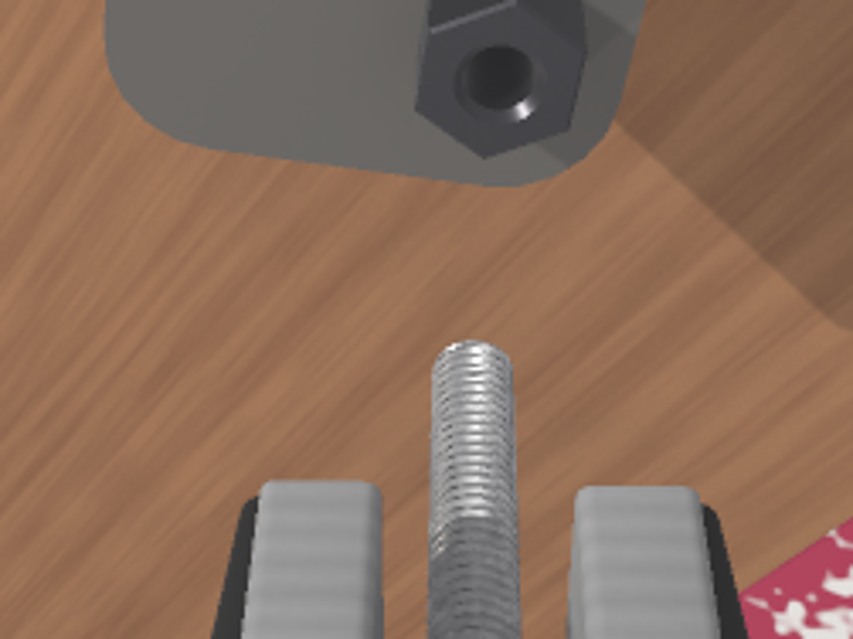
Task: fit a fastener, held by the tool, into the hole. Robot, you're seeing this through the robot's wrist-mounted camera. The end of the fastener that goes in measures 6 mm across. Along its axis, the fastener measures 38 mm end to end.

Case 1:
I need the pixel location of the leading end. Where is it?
(472, 370)

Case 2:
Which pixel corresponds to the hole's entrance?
(499, 83)

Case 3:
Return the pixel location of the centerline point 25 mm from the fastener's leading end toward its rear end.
(474, 612)

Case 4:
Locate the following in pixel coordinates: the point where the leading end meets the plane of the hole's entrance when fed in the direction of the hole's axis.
(471, 85)

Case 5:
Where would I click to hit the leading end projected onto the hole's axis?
(508, 369)

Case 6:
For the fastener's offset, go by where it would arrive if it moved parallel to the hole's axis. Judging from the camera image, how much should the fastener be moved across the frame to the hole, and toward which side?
2.6 mm toward the right

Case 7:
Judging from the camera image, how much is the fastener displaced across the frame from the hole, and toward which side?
2.6 mm toward the left

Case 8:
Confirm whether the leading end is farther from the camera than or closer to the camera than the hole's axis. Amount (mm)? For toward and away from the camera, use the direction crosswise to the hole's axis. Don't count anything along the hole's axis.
Farther, 0.1 mm

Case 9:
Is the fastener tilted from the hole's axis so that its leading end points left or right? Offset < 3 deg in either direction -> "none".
none
